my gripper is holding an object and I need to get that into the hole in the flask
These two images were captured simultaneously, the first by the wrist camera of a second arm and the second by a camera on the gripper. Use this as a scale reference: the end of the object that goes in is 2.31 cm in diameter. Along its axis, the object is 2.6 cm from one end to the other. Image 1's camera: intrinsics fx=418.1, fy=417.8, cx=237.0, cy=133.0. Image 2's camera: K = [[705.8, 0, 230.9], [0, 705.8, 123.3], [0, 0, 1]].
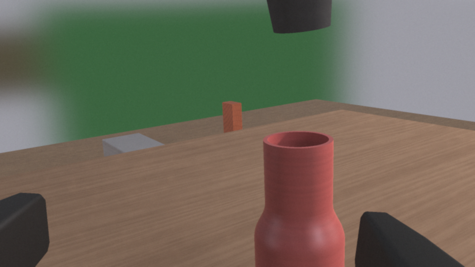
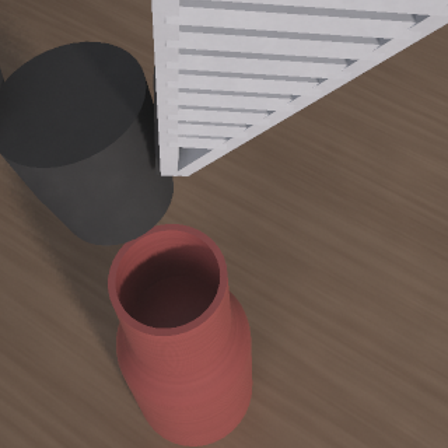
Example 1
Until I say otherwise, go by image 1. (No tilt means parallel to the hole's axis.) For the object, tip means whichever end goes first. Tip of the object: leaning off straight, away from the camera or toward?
Away

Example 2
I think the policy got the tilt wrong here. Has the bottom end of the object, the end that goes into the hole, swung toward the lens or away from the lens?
away

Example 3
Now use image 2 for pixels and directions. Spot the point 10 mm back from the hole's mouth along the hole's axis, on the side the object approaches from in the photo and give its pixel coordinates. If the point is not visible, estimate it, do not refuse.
[162, 258]

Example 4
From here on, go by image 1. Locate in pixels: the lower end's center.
[301, 28]

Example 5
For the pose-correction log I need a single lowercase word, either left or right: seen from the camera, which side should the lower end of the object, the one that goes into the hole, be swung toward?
left

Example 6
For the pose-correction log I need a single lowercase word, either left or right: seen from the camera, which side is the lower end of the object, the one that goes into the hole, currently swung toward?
right

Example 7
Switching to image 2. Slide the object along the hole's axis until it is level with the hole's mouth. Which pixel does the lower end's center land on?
[148, 289]

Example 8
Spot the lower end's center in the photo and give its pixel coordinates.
[118, 194]

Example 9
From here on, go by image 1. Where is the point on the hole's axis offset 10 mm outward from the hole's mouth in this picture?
[297, 113]

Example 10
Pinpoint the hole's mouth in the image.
[297, 138]

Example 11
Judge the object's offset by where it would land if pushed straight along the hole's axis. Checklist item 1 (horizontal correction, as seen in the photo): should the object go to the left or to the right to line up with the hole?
Left

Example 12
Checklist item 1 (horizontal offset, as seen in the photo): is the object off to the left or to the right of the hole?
Right

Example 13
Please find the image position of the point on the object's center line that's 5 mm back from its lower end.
[300, 13]

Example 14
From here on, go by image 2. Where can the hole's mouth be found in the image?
[167, 277]

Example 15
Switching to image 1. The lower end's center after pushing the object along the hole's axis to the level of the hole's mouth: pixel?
[302, 142]

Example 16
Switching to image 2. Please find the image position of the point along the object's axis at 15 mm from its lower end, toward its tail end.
[90, 144]

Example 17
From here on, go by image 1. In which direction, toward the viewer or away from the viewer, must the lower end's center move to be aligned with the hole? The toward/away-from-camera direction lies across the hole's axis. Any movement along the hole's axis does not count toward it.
Away

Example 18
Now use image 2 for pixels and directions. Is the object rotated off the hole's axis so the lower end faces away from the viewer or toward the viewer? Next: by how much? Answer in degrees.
Toward, 5°

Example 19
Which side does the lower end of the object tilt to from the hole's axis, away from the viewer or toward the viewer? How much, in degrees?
Toward, 5°
